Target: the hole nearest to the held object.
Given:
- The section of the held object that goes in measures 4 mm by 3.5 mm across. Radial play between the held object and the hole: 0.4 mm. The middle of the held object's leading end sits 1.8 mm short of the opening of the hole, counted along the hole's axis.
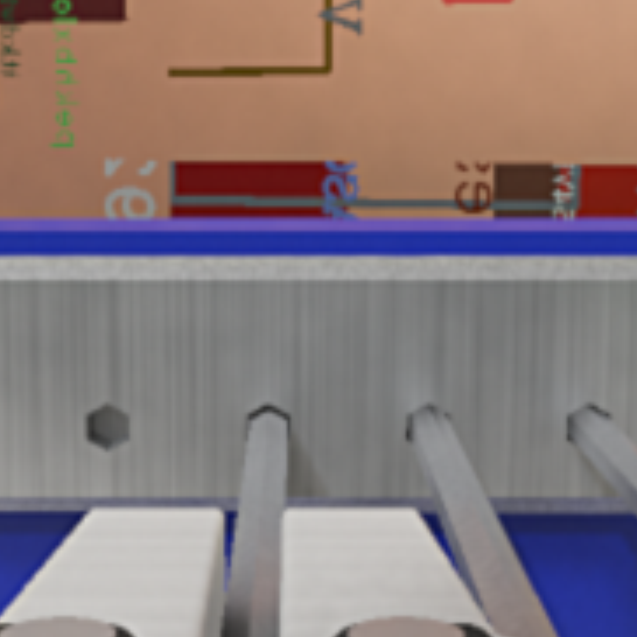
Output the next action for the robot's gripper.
It's lined up and straight, so guide it straight in.
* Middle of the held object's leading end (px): (268, 430)
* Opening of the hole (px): (268, 427)
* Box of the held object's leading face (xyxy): [250, 411, 286, 449]
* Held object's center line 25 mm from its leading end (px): (264, 488)
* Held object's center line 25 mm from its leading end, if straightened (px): (264, 488)
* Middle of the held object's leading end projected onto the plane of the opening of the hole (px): (269, 426)
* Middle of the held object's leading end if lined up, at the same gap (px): (267, 431)
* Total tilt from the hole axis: 0°
